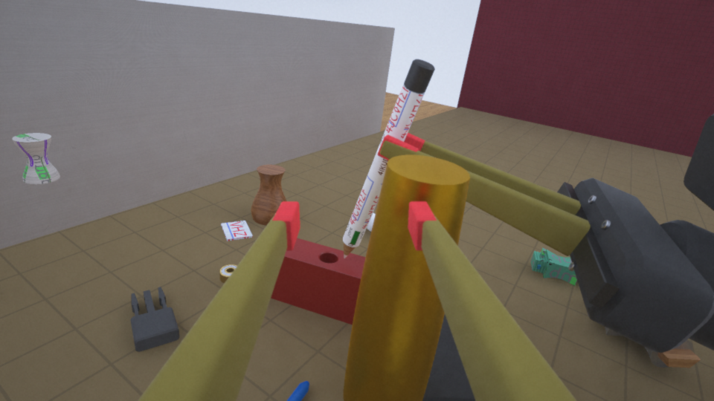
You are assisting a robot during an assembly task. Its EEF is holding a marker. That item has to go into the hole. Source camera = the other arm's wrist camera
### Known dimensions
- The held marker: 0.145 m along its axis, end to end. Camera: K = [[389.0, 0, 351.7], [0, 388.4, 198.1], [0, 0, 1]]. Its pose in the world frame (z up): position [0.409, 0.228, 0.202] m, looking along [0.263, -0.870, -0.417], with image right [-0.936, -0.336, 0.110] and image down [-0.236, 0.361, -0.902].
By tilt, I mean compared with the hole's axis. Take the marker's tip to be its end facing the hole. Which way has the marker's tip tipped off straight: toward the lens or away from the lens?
Away from the lens, by 10°.

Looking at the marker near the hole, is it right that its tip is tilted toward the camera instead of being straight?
No

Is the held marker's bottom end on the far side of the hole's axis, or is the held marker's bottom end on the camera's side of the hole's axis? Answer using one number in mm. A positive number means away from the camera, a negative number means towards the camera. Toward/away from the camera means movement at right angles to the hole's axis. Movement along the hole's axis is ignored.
-3

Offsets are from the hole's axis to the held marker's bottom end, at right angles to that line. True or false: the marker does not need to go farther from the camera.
False

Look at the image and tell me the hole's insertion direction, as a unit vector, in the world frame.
[0.00, 0.00, -1.00]

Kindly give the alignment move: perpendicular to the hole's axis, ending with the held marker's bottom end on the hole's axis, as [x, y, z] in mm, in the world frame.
[11.6, 0.9, 0.0]

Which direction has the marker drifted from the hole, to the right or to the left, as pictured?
It has drifted to the right.

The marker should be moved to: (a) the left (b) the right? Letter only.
a

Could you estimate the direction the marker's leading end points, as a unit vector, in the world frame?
[0.24, -0.09, -0.97]

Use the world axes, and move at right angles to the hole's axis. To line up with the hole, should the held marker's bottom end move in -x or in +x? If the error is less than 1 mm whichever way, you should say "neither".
+x

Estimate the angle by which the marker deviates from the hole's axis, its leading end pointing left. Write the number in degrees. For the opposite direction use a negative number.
+11
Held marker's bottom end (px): (344, 257)
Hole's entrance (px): (328, 257)
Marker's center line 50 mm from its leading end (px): (366, 204)
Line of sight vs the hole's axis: 56°
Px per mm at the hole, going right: 1.4
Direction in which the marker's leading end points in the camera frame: [-0.30, 0.78, 0.55]
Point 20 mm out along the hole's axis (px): (331, 233)
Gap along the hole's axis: 3 mm
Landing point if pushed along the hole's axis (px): (343, 260)
